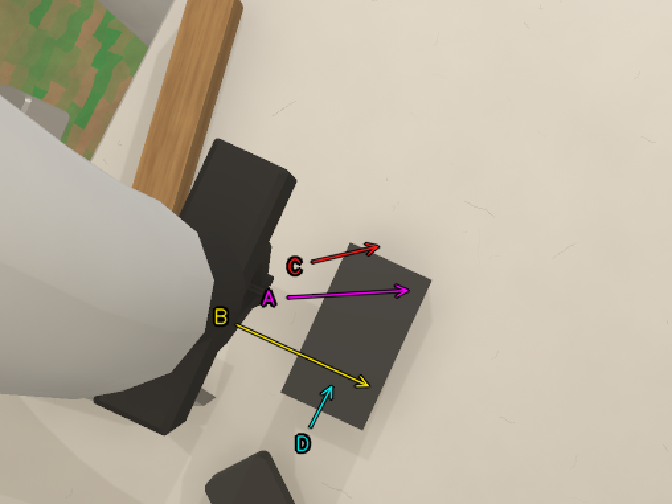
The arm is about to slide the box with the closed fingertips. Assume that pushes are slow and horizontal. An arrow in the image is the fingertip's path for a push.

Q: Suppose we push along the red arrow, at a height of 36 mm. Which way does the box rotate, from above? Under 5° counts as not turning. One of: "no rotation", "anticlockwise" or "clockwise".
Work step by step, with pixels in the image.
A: The push goes from [312, 261] to [377, 246].
In the image, it goes mostly right.
The center of mass is at [358, 332].
The push's line passes above the center of mass.
Pushing right, above the center of mass, turns it clockwise.
Answer: clockwise
